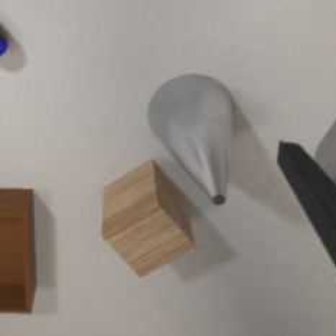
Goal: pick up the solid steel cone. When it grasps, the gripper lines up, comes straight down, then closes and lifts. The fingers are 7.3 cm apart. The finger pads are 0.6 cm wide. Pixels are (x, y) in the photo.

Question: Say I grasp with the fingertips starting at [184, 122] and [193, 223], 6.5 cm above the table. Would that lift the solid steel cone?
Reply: No
